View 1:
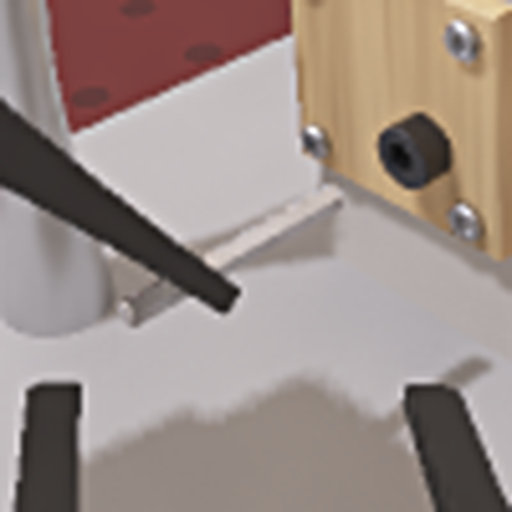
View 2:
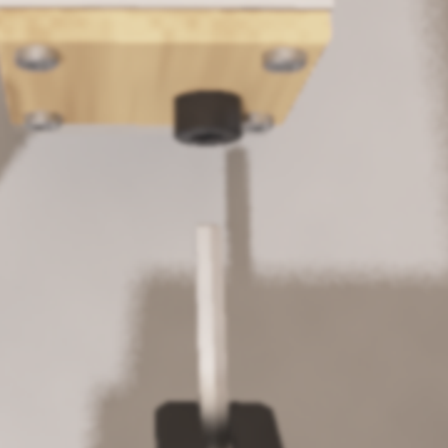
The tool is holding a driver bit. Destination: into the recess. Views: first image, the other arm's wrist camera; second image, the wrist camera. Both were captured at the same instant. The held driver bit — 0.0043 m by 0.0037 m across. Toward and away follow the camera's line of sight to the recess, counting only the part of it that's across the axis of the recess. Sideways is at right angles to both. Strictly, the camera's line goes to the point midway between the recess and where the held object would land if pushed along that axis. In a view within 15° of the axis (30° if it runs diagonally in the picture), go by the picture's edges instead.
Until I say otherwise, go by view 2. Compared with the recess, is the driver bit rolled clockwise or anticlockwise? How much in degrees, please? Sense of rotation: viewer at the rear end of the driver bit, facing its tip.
Can't tell exactly from this view: probably between 18° clockwise and 22° anticlockwise. I'd look again from closer, or from another side.
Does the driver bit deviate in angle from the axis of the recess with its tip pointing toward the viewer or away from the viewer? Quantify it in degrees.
0°
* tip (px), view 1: (336, 196)
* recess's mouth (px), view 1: (400, 160)
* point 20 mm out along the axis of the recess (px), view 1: (304, 214)
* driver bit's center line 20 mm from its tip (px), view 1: (235, 253)
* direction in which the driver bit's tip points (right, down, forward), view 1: [0.80, -0.34, 0.50]
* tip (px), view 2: (208, 226)
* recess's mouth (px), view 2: (208, 138)
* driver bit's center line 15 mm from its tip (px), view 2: (211, 329)
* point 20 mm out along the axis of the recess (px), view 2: (211, 271)
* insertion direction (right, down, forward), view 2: [0.00, -0.95, 0.32]
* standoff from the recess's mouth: 13.4 mm
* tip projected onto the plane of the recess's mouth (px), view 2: (206, 138)
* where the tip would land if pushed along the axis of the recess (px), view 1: (398, 160)
